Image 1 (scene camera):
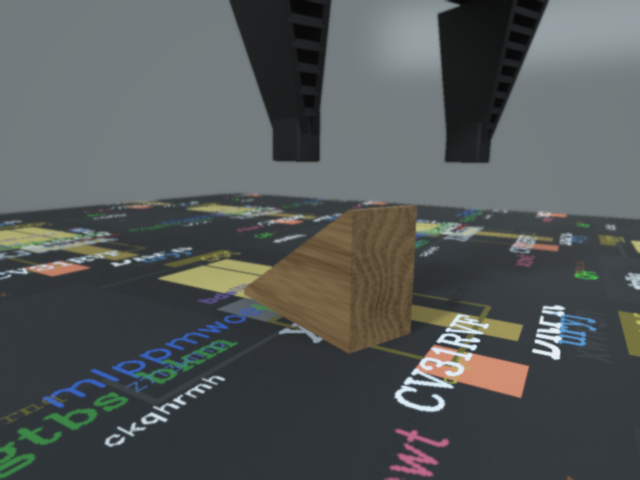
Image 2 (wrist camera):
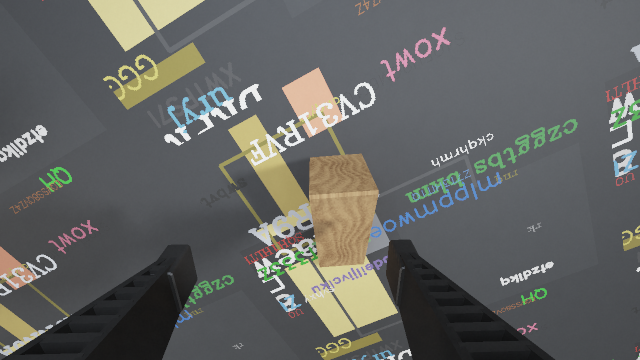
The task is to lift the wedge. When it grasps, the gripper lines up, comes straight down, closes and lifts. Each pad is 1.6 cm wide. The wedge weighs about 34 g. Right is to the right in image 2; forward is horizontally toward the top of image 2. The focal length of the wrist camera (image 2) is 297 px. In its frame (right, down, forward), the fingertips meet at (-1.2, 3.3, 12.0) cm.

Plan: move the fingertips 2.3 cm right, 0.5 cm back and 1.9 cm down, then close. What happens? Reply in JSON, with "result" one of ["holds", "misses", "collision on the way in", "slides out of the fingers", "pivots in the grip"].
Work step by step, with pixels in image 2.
Open fingertips: (259, 243) and (424, 239)
Their height above the table: 4.3 cm
Way in: clear.
Between the pads: nothing. They close 0.6 cm short of it.
Answer: {"result": "misses"}

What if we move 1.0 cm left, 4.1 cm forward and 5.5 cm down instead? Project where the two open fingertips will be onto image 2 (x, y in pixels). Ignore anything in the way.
(200, 129) and (351, 126)

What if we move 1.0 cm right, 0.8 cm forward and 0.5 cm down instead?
(221, 239) and (411, 235)
